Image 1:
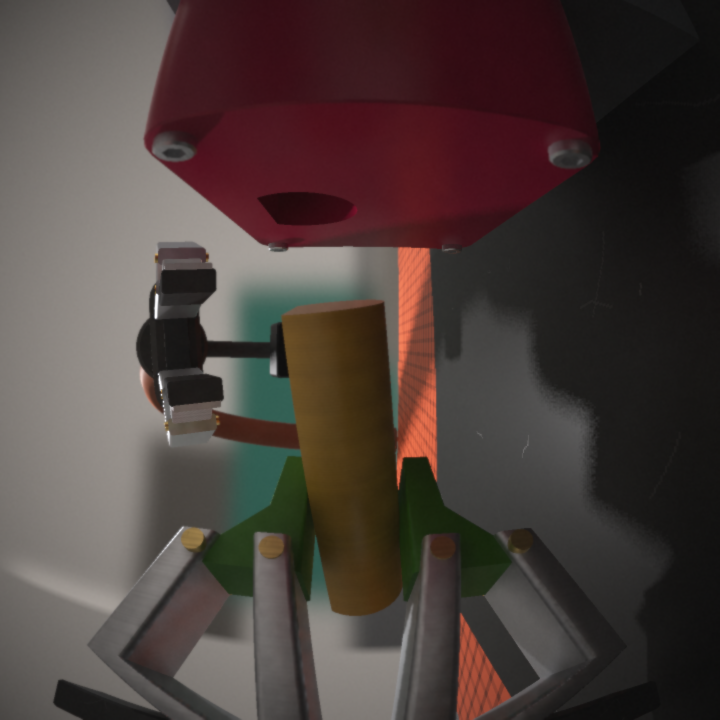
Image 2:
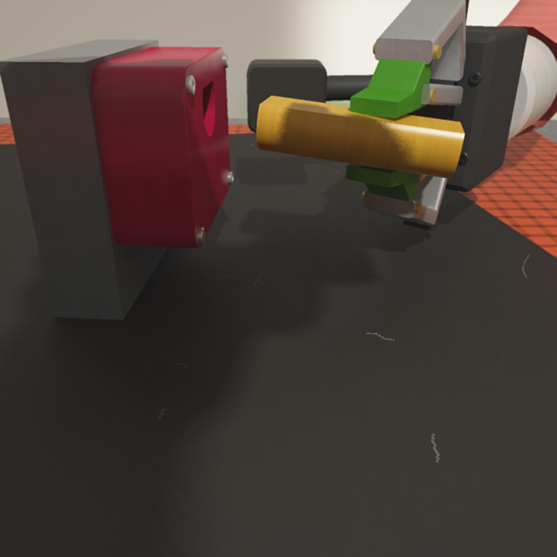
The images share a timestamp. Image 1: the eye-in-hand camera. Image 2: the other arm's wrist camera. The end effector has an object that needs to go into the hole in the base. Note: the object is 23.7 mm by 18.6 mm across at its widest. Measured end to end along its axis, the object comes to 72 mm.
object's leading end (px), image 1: [324, 306]
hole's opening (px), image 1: [300, 211]
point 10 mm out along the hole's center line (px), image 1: [298, 257]
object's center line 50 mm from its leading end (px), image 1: [349, 520]
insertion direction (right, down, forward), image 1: [0.01, -1.00, -0.09]
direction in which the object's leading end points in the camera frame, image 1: [-0.09, -0.97, -0.22]
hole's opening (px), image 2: [209, 103]
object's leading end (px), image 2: [264, 118]
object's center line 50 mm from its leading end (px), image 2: [396, 137]
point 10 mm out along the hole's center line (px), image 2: [235, 103]
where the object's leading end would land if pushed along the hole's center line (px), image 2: [211, 117]
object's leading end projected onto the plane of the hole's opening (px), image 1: [325, 206]
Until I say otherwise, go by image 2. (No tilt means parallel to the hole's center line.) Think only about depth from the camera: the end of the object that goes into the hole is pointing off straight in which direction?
Away from the camera
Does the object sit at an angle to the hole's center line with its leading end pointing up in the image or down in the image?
up
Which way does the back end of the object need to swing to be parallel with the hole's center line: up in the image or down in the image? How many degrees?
up, 7°
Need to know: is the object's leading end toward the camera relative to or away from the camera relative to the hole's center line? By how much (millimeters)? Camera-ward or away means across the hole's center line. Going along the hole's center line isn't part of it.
away, 4 mm
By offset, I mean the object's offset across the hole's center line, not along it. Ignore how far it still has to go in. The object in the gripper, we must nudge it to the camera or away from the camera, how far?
To the camera, 4 mm.
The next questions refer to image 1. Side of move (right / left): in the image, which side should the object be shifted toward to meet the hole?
Left
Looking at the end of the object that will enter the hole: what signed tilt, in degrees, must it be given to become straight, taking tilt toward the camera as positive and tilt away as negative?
-7°
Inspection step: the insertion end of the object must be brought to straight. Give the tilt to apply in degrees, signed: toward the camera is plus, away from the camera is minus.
-7°
